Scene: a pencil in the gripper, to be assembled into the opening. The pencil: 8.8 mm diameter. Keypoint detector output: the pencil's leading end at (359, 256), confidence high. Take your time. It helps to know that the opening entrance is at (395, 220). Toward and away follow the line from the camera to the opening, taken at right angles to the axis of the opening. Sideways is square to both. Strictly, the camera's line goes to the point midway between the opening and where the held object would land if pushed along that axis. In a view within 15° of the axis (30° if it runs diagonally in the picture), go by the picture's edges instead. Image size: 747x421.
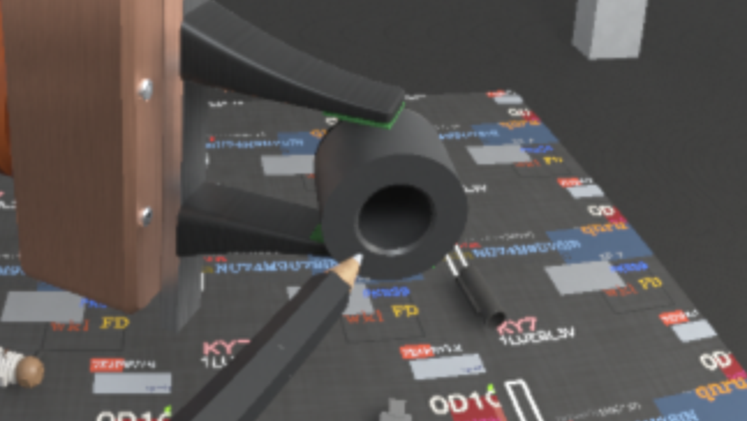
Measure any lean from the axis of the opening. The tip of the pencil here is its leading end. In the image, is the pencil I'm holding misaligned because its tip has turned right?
Yes

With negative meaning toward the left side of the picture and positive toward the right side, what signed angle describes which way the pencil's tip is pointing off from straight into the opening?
+22°

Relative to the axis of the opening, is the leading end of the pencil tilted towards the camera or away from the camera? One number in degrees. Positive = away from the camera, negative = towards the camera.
18

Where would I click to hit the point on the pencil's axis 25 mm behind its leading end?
(313, 311)

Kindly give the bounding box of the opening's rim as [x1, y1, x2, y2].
[358, 187, 432, 251]

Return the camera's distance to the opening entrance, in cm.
17.8 cm

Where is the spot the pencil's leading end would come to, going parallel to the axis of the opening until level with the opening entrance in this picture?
(352, 221)
